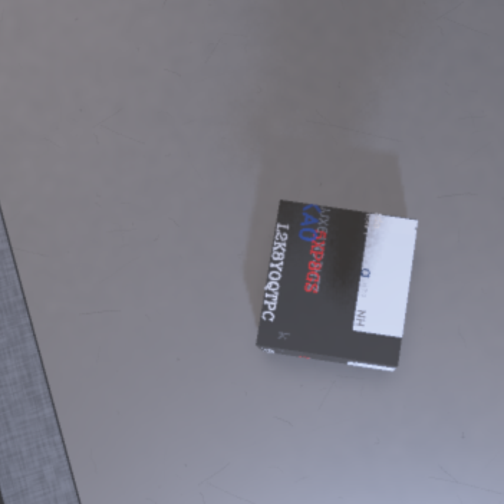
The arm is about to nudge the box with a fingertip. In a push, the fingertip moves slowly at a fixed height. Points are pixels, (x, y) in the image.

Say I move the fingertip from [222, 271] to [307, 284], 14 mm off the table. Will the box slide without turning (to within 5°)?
Yes
